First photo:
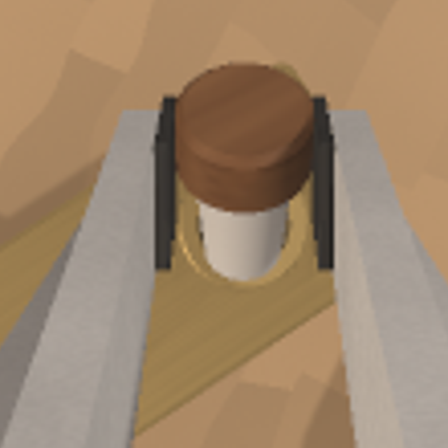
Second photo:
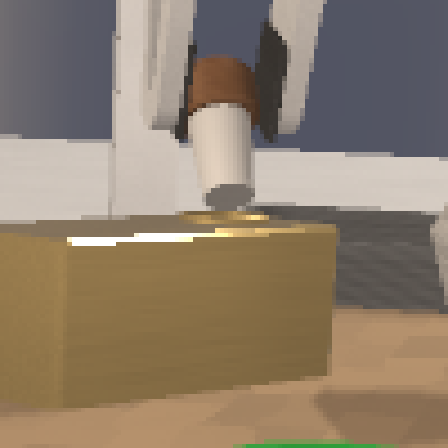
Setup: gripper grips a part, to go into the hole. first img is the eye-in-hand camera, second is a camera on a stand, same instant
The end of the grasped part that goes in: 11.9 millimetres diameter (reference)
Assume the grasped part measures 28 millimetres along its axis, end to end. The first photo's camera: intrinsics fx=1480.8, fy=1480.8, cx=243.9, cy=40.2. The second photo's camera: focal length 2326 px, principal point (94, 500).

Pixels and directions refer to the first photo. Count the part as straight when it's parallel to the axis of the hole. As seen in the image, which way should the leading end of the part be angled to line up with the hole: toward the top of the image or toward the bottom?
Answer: top
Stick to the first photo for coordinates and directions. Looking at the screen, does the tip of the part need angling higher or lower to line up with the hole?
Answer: Higher
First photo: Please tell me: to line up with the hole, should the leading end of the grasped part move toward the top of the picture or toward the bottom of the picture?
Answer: up
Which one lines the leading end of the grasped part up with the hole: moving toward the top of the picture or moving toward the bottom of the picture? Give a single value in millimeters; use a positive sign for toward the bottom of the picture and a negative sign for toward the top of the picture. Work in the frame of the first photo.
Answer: -3.1
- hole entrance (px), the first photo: (243, 224)
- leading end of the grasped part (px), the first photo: (243, 249)
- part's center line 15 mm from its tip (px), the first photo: (243, 176)
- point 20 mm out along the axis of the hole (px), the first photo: (243, 228)
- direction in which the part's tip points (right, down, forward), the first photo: [-0.01, 0.70, 0.72]
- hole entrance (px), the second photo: (224, 213)
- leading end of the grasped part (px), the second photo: (229, 197)
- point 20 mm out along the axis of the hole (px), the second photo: (229, 108)
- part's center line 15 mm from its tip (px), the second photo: (220, 132)
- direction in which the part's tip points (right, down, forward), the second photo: [0.09, 0.90, -0.44]
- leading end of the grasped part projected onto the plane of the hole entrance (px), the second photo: (228, 214)
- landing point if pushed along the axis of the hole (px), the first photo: (243, 248)
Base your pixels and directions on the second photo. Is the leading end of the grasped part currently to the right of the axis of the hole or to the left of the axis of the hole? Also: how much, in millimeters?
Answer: 0.7 mm right
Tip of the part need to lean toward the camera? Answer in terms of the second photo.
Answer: No
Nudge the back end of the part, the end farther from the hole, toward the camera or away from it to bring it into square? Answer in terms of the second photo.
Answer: Toward the camera
